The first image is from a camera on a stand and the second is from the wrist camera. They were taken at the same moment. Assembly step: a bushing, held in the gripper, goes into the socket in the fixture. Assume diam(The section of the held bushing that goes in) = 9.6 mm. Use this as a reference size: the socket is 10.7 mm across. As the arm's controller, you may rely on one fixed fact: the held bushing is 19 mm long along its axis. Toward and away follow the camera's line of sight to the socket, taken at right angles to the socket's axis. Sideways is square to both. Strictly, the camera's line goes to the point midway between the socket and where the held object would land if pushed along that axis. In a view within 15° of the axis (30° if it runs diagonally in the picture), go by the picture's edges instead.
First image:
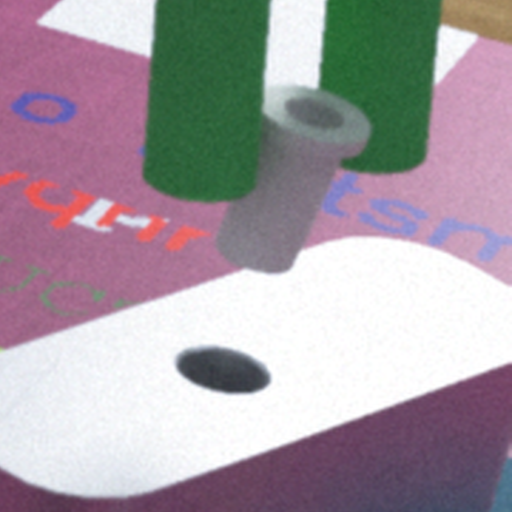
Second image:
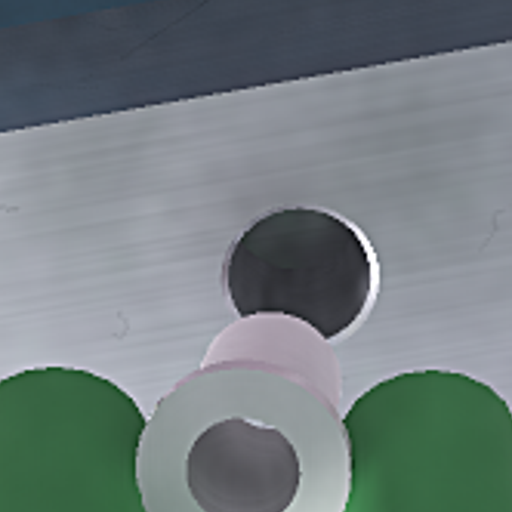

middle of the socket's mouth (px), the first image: x=223, y=369
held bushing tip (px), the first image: x=254, y=252
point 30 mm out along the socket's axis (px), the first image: x=277, y=149
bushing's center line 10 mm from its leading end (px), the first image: x=284, y=182
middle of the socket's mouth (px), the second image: x=299, y=279
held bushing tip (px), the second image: x=271, y=380
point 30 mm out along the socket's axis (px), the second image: x=309, y=442
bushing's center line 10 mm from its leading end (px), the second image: x=257, y=424
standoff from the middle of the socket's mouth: 14.8 mm
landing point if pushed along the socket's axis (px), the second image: x=269, y=305
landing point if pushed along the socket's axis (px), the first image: x=228, y=358

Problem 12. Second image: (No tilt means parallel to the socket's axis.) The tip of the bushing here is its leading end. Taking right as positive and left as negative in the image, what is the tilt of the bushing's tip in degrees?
5°

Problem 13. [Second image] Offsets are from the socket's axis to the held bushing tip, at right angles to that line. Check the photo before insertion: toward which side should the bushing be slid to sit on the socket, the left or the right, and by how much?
The right, 2.3 mm

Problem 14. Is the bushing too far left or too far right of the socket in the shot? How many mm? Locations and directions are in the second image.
Left, 2.3 mm

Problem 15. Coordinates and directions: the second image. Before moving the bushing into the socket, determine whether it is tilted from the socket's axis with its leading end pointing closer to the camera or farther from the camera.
farther

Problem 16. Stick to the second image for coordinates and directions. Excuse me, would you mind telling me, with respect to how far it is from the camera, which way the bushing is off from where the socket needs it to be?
Too far from the camera

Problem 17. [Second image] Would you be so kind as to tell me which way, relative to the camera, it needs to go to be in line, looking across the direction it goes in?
Toward the camera

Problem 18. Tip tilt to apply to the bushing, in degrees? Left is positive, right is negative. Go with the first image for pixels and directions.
-8°

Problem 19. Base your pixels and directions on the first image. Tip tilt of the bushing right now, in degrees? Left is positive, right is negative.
+8°
